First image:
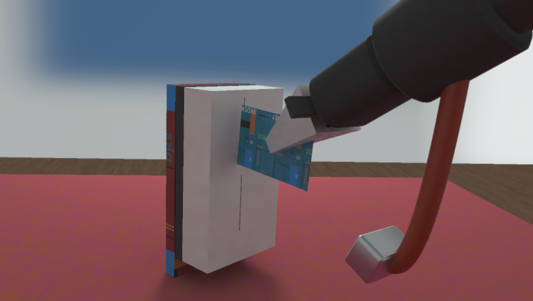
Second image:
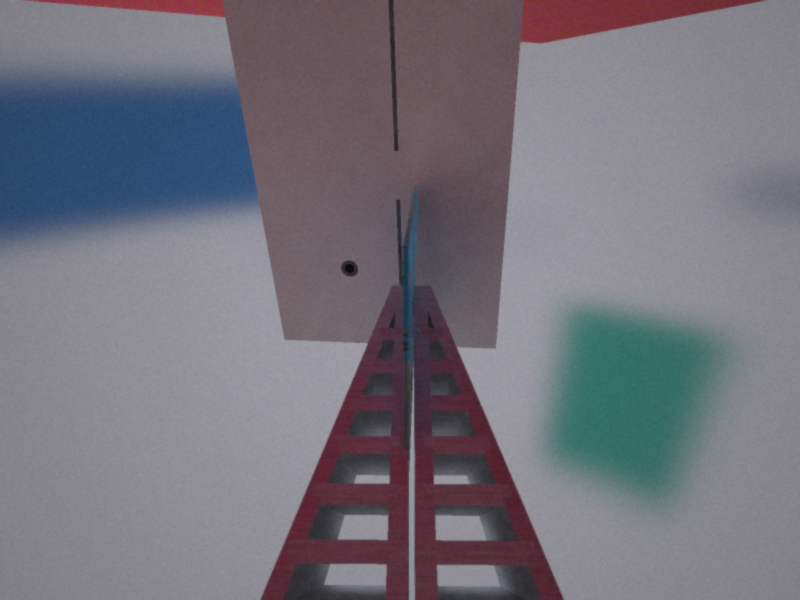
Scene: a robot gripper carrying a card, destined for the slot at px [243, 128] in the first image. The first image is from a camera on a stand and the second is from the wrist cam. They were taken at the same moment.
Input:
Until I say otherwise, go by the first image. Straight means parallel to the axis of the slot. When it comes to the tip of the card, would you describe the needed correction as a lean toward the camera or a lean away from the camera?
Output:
Toward
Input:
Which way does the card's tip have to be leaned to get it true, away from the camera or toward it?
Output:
Toward
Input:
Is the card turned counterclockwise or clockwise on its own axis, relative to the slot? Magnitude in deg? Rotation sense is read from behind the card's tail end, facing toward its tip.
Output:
1 degree clockwise
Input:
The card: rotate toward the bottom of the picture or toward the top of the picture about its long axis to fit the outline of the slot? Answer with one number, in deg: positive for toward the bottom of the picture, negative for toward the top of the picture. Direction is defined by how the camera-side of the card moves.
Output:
1
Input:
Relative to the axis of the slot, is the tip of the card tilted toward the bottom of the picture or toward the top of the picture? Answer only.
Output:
up
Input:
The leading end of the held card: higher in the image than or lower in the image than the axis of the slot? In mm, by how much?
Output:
6.5 mm lower
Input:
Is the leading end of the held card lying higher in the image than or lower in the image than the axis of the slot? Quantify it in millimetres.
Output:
6.5 mm lower
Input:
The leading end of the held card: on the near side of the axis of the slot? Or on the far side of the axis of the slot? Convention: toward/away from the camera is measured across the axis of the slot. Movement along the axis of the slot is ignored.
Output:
near side
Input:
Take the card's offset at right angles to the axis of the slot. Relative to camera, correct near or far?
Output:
Far
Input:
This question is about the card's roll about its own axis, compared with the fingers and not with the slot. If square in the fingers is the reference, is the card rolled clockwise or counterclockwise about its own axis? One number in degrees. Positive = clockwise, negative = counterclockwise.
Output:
0
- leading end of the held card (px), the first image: (239, 134)
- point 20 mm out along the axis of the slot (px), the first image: (259, 131)
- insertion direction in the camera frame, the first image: [-0.74, -0.17, 0.65]
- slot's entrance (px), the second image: (400, 269)
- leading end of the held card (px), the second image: (415, 258)
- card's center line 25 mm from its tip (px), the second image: (413, 280)
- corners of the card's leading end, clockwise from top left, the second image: (414, 189), (417, 189), (415, 319), (413, 319)
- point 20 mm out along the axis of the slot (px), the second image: (392, 289)
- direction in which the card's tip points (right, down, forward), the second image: [0.04, -0.38, 0.92]
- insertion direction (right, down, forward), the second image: [0.13, -0.43, 0.90]
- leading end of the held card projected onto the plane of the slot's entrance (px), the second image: (415, 257)
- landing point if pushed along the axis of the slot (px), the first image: (238, 134)
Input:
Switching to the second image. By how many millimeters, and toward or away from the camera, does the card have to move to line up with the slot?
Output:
7.0 mm away from the camera.
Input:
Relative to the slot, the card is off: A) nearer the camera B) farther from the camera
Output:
A
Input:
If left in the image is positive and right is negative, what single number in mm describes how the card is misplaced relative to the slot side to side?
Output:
-3.9 mm
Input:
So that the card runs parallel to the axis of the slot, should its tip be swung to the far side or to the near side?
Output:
near side
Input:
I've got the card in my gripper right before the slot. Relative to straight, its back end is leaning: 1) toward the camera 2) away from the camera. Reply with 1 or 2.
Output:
1
